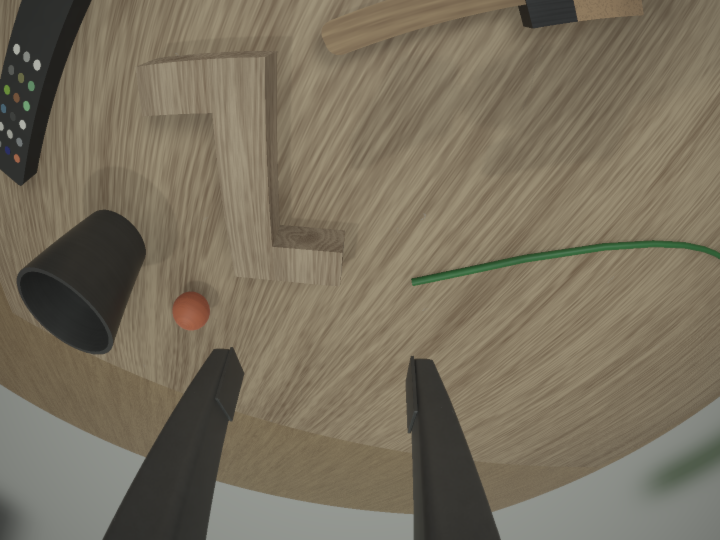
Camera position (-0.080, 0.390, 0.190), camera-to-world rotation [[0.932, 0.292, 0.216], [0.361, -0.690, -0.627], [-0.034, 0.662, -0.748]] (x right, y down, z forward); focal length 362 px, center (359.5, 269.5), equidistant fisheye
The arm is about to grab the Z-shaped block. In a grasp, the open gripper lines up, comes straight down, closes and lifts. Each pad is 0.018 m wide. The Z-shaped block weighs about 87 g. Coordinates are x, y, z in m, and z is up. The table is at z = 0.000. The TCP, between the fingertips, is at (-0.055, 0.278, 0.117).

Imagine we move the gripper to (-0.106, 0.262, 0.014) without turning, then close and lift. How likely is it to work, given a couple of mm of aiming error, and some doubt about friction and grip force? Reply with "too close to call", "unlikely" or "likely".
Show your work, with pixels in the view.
Open fingertips: (203, 210) and (304, 209)
Their height above the table: 0.014 m
Way in: clear.
The fingers overlap it by 0.009 m from their tips.
Width at the pads: 0.028 m
Once gripped, the pads press on it head-on.
Weight: about 87 g
Center of mass: (249, 175), 0.021 m horizontally from the middle of where it's gripped
The pads can hold that.
Answer: likely
